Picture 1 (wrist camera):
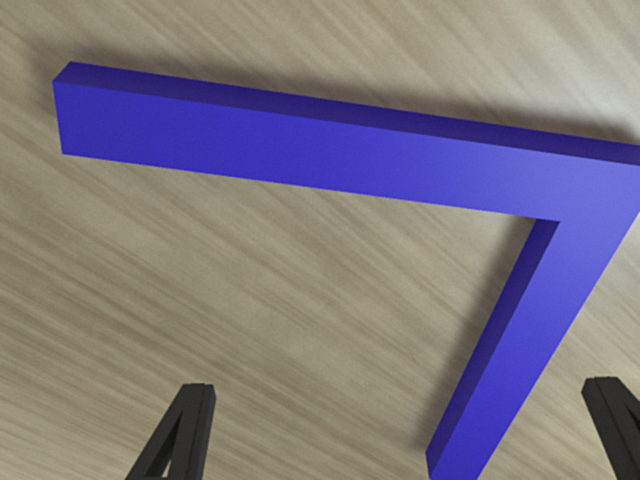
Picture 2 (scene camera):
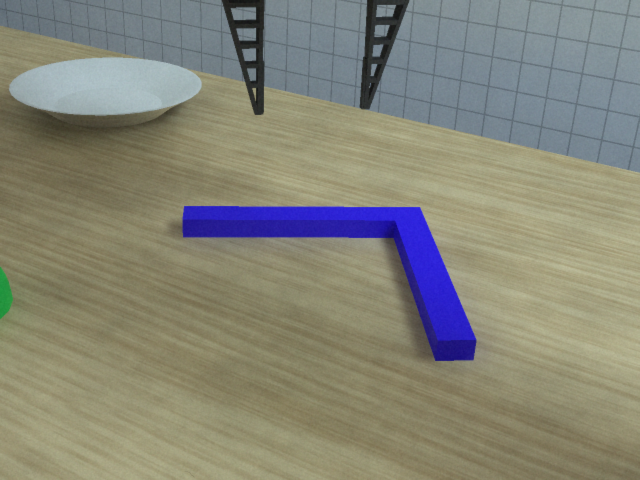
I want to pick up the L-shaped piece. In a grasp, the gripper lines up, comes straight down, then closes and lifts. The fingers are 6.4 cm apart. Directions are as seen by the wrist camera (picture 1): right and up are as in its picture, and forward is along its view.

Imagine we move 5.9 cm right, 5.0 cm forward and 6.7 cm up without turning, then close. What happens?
The fingers miss it, and close on air.
